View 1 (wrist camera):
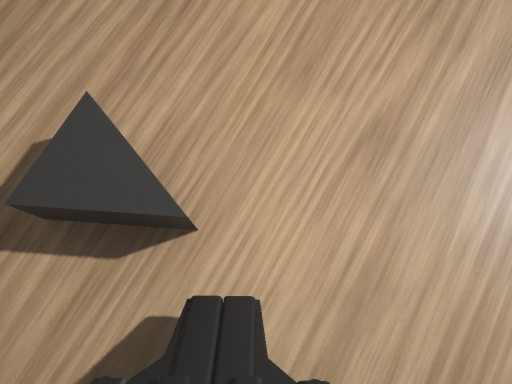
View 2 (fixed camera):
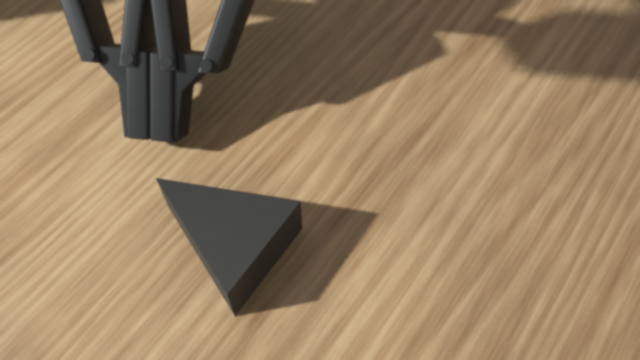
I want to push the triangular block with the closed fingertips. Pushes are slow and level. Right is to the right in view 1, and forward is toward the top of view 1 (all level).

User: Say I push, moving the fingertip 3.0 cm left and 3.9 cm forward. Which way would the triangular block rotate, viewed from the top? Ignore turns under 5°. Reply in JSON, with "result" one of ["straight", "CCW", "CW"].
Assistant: {"result": "CCW"}

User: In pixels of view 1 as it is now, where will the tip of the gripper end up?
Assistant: (136, 194)

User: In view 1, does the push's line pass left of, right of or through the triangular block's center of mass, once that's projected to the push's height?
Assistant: Right of it
